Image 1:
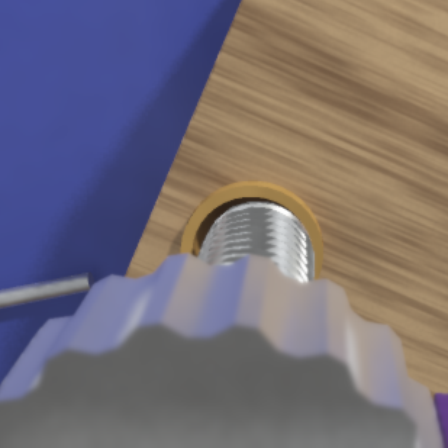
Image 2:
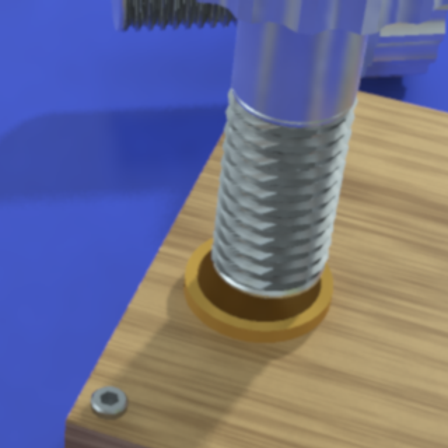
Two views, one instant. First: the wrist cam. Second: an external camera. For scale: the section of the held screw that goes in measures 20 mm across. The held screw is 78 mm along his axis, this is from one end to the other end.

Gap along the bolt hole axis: 2.7 mm
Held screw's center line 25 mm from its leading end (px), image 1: (247, 314)
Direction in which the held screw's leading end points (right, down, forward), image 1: [-0.01, -0.19, 0.98]
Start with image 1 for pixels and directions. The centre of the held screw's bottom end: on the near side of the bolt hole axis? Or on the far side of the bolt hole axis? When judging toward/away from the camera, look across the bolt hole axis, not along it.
Near side
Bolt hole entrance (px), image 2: (259, 278)
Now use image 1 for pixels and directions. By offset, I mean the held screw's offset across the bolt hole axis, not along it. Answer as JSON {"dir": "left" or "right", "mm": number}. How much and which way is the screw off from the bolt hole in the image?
{"dir": "right", "mm": 1.2}
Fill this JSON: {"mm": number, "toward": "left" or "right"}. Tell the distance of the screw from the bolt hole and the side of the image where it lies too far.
{"mm": 1.2, "toward": "right"}
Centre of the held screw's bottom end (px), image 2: (268, 262)
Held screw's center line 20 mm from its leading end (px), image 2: (281, 170)
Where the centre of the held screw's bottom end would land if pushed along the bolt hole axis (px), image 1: (259, 247)
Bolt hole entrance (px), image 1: (252, 254)
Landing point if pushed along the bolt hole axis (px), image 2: (266, 273)
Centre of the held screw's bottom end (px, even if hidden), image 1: (258, 253)
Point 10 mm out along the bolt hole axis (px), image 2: (265, 234)
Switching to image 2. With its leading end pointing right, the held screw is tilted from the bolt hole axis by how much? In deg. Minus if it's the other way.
0
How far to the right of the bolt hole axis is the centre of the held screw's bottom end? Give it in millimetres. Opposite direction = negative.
+1.1
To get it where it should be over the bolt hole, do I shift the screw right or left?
left
